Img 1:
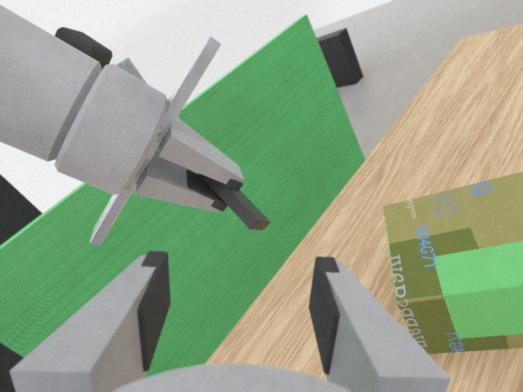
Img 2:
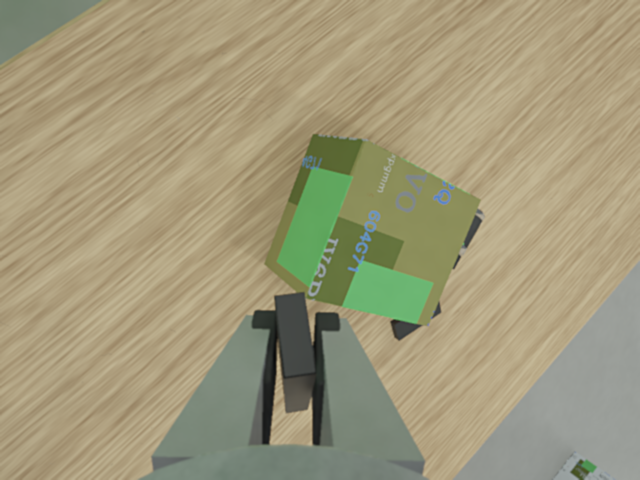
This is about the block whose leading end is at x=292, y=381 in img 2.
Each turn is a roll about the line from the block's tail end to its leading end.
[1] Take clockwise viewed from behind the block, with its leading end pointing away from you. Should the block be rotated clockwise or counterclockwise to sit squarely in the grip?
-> clockwise
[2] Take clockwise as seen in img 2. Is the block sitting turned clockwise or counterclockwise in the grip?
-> counterclockwise
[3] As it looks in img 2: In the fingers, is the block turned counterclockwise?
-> yes
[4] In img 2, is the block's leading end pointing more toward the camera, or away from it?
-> away
